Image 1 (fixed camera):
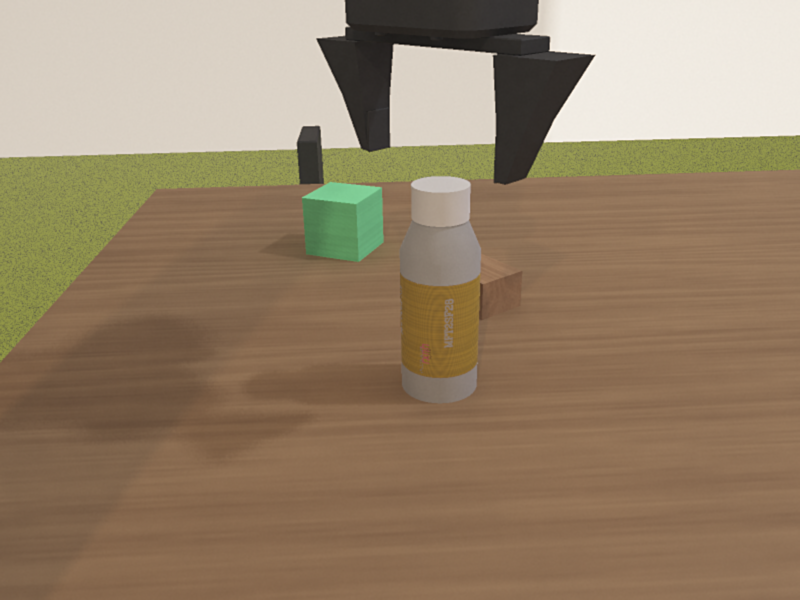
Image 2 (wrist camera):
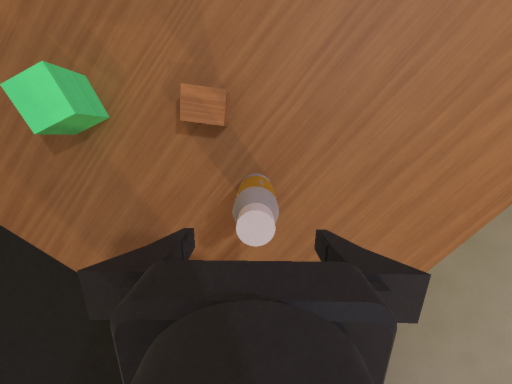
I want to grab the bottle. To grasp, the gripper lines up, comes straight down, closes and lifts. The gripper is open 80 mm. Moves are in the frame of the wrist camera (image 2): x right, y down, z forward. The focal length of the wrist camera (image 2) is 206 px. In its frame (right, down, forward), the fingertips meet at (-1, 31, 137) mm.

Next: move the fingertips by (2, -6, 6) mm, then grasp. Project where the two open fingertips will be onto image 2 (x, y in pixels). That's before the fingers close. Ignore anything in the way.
(200, 226) and (315, 228)

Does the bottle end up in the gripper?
No

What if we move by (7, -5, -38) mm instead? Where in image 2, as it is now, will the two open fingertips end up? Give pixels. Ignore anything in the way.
(185, 244) and (352, 246)

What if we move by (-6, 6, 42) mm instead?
(202, 233) and (294, 234)

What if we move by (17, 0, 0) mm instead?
(221, 237) and (341, 238)

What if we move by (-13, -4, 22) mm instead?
(185, 226) and (289, 227)
